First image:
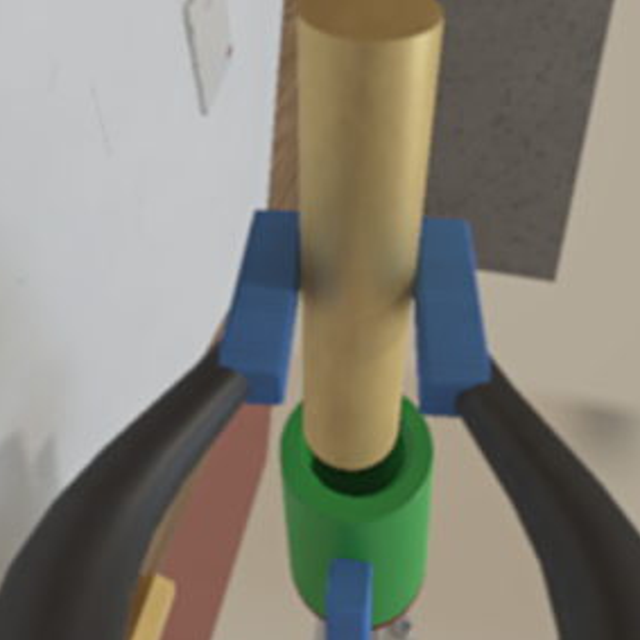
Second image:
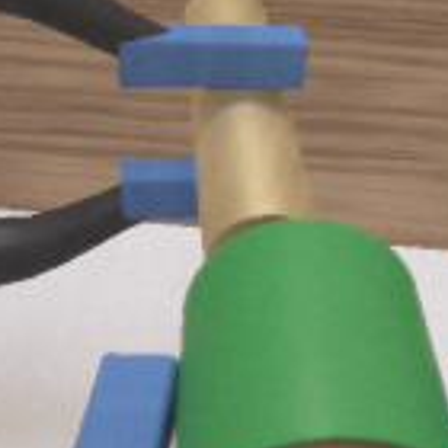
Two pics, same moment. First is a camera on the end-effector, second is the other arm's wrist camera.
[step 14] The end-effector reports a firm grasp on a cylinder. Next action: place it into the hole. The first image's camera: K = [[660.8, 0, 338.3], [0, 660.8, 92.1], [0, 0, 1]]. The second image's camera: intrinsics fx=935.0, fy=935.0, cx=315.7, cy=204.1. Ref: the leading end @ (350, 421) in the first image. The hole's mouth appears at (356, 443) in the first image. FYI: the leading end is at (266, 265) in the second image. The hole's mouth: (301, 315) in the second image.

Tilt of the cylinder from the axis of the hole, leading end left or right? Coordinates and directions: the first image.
left

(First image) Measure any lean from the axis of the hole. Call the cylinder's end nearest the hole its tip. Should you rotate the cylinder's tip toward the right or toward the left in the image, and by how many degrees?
Toward the right, 2°

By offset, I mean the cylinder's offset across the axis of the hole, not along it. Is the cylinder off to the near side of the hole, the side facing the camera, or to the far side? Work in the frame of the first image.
near

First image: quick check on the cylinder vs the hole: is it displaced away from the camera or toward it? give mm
toward the camera, 4.2 mm

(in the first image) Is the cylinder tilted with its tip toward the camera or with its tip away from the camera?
It's tilted 4° with its tip away from the camera.

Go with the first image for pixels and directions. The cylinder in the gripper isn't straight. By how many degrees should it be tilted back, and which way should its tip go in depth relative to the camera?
4°, tip toward the camera

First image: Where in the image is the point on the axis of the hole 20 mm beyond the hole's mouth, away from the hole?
(355, 375)

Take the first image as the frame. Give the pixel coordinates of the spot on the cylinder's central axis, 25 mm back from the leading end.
(354, 335)

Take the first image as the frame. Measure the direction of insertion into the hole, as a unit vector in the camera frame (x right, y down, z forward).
[0.02, 0.89, 0.46]

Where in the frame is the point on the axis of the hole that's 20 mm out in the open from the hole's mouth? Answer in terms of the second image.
(292, 232)

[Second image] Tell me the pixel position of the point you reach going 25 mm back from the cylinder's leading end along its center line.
(250, 171)

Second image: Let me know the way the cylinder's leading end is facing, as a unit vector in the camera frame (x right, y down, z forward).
[0.15, 0.57, -0.81]

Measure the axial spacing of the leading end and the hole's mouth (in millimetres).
12.5 mm

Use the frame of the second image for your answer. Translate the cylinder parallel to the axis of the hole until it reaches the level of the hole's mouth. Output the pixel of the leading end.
(269, 319)

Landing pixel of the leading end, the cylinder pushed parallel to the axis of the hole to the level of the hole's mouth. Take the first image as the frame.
(351, 462)

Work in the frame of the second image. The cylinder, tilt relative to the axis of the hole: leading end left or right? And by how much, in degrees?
right, 4°
